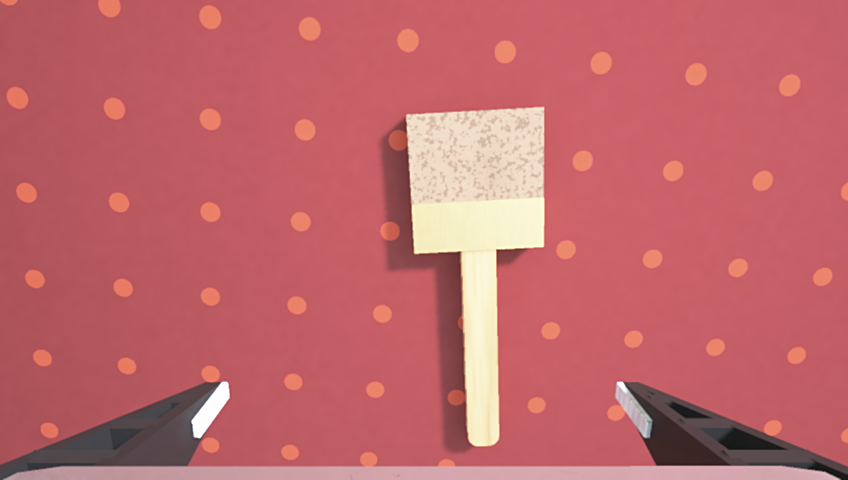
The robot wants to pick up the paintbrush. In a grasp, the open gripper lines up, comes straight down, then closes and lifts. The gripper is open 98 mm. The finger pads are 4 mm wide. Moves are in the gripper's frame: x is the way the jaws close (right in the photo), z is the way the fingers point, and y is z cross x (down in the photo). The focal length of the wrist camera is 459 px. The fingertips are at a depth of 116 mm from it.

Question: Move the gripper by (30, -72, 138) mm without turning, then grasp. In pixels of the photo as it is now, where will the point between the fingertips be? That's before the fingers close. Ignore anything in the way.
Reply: (480, 113)

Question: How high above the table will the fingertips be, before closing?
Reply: 5 mm

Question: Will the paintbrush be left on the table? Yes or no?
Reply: No

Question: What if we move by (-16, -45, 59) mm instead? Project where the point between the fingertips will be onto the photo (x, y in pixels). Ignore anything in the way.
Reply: (376, 185)

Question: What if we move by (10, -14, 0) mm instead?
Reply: (464, 339)

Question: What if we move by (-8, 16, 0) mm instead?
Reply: (390, 445)

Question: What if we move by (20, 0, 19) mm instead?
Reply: (491, 353)

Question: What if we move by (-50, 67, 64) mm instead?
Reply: (303, 447)

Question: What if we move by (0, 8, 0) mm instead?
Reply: (421, 417)
